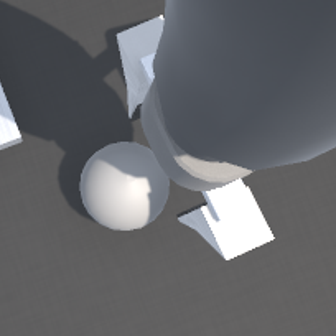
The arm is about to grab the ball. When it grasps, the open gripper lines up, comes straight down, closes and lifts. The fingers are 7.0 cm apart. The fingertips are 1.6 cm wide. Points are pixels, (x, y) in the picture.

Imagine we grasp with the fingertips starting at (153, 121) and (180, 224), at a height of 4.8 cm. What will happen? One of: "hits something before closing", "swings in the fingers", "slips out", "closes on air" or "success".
slips out
